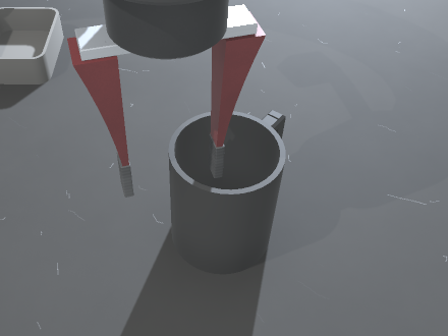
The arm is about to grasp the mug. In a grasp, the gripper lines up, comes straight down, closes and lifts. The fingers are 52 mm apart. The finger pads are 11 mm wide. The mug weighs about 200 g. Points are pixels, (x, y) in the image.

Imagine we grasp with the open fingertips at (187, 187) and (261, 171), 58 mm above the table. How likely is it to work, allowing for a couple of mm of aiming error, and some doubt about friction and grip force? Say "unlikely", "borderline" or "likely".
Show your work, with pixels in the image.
Way in: a finger hits the mug at (271, 132).
Answer: unlikely
